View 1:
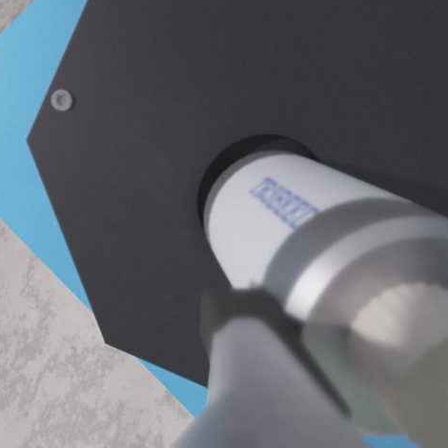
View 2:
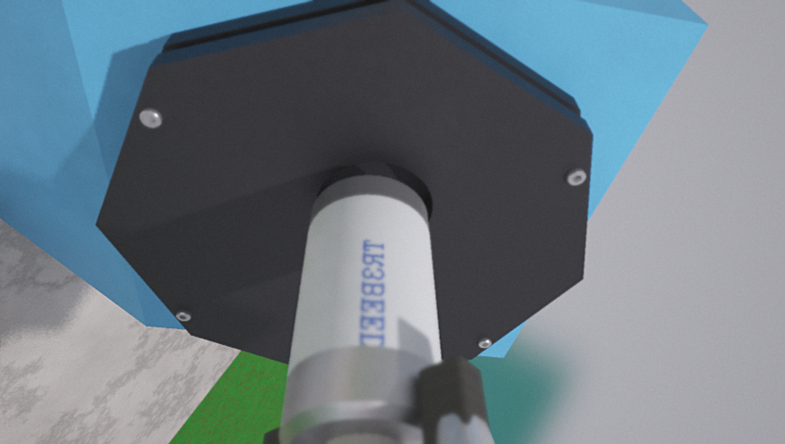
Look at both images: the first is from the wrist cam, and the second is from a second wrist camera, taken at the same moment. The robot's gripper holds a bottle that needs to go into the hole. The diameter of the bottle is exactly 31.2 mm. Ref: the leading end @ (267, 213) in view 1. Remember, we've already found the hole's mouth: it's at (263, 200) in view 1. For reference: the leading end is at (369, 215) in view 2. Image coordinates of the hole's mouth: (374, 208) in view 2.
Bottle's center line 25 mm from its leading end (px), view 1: (302, 245)
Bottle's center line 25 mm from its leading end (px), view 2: (367, 287)
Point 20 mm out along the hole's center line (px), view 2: (373, 261)
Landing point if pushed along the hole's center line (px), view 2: (369, 203)
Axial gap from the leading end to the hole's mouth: 5 mm
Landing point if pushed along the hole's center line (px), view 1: (261, 209)
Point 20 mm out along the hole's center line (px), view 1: (288, 221)
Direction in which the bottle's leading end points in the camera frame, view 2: [-0.01, -0.69, 0.72]
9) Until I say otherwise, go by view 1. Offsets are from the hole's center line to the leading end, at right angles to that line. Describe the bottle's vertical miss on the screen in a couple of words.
Too far down
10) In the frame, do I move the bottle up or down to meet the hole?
up
